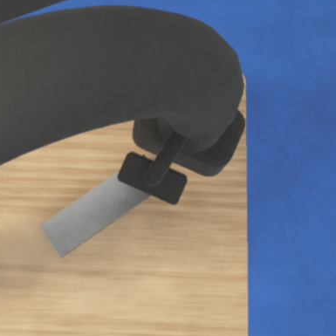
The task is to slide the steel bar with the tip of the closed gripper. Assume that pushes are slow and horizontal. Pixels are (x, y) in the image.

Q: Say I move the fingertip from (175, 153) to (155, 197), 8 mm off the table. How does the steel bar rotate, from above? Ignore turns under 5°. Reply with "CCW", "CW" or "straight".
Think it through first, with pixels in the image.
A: In the image, it goes mostly down.
The center of mass is at (102, 206).
The push's line passes right of the center of mass.
Pushing down, right of the center of mass, turns it clockwise.
Answer: CW
